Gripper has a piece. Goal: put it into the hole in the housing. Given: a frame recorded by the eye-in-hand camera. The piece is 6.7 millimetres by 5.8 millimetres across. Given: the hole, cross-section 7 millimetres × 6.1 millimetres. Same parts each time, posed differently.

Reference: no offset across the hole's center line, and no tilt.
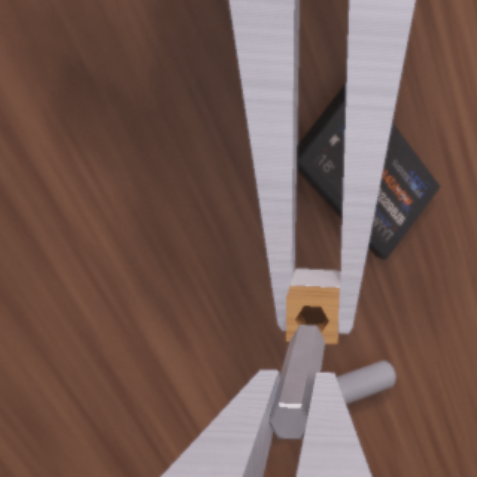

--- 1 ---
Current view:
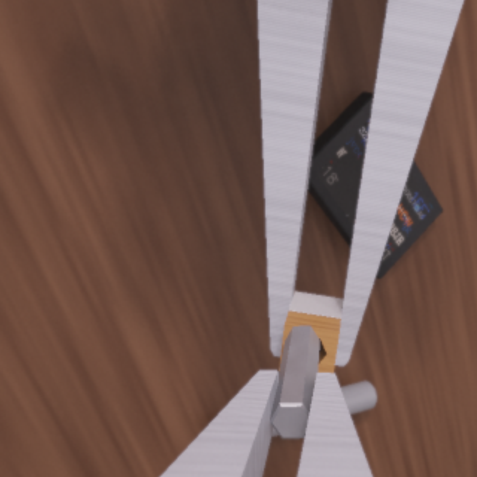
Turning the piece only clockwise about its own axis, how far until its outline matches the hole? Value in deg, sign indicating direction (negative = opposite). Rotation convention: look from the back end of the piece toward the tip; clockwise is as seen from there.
10
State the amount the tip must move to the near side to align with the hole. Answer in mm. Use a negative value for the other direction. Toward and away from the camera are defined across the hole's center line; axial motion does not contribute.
-2.3
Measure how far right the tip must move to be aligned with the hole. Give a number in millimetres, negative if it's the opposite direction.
1.7
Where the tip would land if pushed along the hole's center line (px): (302, 338)
